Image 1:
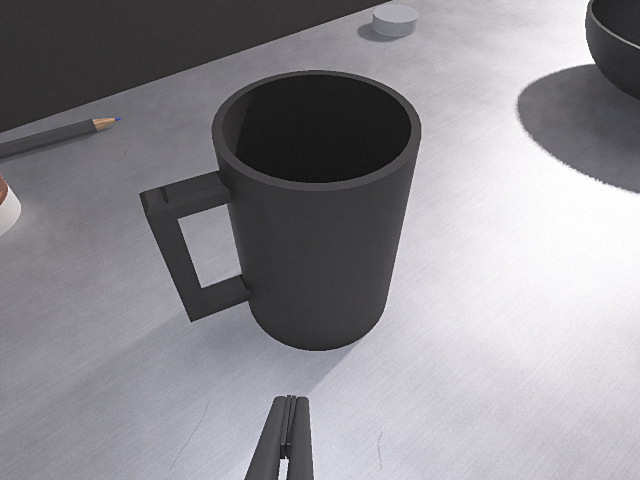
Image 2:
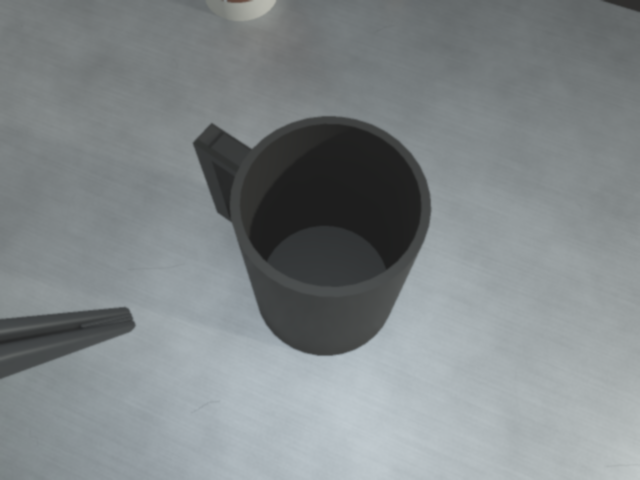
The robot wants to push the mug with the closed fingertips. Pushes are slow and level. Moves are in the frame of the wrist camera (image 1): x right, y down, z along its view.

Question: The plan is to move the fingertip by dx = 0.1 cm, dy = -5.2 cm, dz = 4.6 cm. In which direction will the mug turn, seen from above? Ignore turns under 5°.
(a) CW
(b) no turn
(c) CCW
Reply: b
